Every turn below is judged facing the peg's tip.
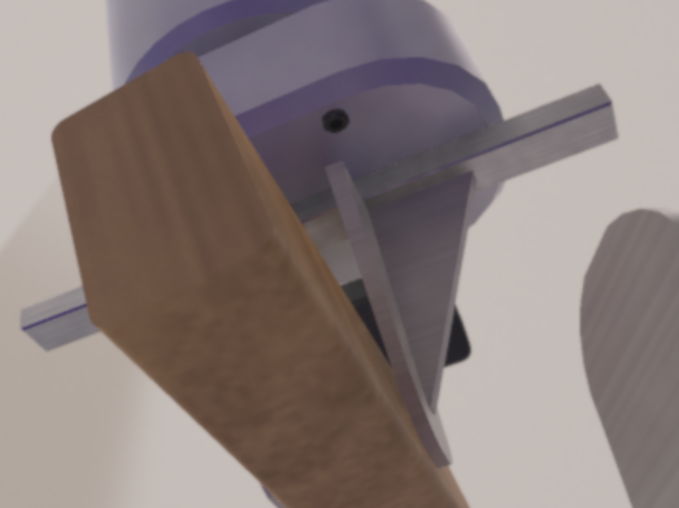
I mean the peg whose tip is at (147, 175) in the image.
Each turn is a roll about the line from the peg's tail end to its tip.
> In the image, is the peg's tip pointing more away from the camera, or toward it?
Toward

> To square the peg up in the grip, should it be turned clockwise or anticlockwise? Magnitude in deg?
8° clockwise

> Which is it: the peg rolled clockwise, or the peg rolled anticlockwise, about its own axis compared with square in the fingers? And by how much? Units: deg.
8° anticlockwise
